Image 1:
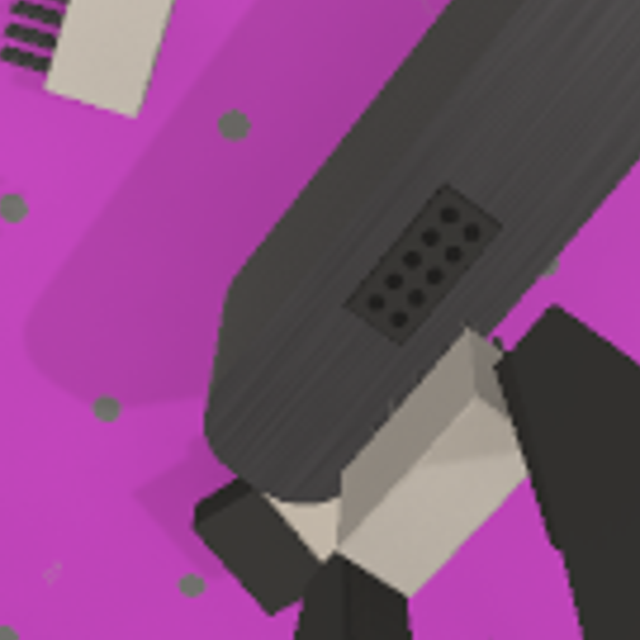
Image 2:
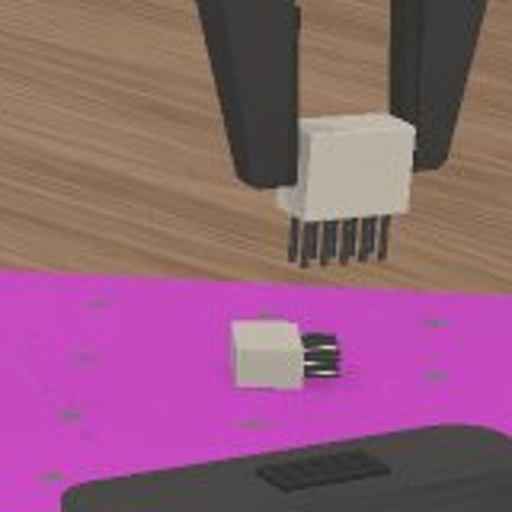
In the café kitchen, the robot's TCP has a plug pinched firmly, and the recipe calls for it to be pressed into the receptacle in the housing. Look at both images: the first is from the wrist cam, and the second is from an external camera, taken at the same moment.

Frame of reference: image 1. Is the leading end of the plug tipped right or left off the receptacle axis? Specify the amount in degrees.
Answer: right, 3°

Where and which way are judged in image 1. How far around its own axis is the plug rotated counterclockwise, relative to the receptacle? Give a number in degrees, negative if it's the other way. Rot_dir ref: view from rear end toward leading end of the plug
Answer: 1

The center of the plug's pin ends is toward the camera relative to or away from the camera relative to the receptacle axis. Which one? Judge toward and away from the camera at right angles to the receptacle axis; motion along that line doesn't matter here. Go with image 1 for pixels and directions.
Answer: toward

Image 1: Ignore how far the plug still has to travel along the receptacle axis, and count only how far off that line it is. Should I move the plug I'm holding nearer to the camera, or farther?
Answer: I should move it farther.

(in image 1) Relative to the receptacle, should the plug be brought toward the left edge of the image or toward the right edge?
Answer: It should be brought toward the right edge.

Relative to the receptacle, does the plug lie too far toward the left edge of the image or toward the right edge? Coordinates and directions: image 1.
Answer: It lies too far toward the left edge.
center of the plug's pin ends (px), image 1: (436, 386)
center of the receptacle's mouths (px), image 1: (423, 268)
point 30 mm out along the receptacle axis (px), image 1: (444, 380)
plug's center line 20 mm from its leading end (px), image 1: (441, 495)
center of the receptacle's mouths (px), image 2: (323, 465)
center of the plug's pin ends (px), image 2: (337, 260)
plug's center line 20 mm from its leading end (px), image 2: (349, 131)
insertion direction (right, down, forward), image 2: [-0.06, 0.92, 0.39]
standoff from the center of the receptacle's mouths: 34 mm
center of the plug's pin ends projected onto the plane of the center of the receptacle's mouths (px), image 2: (327, 469)
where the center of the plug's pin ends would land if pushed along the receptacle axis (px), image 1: (414, 259)
